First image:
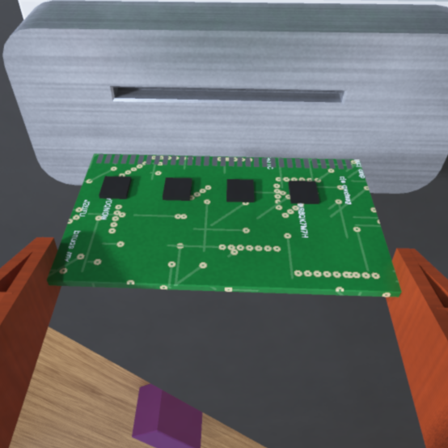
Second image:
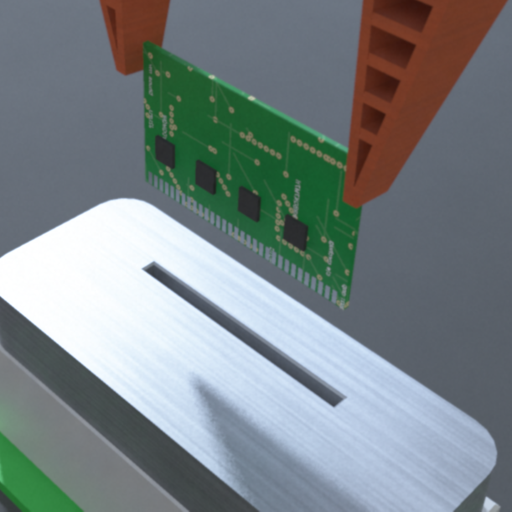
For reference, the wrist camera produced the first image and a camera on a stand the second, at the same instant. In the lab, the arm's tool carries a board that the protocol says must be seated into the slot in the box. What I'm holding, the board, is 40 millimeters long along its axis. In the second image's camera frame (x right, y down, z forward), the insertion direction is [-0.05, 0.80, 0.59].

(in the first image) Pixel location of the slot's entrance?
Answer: [227, 95]

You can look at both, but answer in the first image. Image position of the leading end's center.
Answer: [225, 158]

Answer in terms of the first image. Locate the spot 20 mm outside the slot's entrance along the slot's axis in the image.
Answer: [226, 134]

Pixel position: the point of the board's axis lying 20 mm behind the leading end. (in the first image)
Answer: [223, 215]

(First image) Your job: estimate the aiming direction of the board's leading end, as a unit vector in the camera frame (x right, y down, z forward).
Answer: [0.04, -0.72, 0.70]

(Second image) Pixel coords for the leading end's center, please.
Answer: [239, 240]

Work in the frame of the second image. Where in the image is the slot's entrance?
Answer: [237, 328]

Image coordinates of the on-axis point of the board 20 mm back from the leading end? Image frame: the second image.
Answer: [243, 170]

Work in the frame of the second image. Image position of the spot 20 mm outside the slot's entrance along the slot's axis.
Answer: [240, 268]

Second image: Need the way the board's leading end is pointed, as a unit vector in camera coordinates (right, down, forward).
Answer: [-0.05, 0.80, 0.59]

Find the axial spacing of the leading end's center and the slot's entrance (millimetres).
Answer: 29.2 mm

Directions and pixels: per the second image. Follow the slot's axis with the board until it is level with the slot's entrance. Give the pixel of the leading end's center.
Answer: [235, 330]

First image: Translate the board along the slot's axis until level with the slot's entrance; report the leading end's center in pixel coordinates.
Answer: [226, 97]

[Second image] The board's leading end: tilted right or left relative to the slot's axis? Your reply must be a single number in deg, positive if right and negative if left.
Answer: 0

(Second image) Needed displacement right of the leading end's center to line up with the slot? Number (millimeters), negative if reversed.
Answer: +0.5

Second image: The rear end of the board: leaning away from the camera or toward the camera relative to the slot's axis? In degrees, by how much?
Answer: 0°
